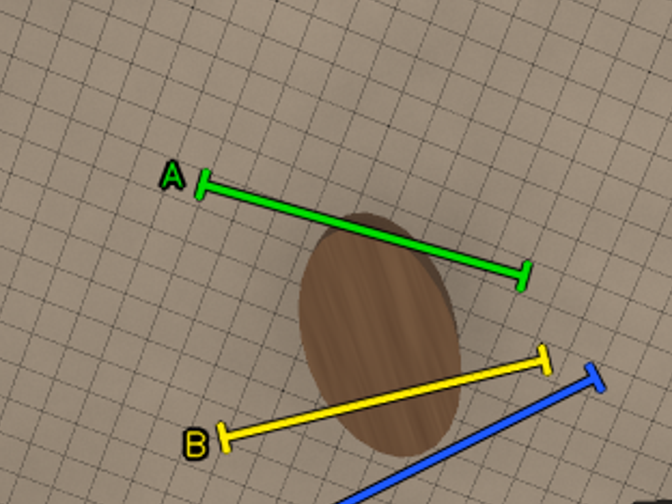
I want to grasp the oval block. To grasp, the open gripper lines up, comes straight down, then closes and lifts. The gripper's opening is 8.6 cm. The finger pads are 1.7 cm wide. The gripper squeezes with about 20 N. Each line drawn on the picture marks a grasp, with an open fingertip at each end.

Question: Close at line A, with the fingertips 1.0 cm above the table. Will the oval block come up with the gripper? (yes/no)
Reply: no
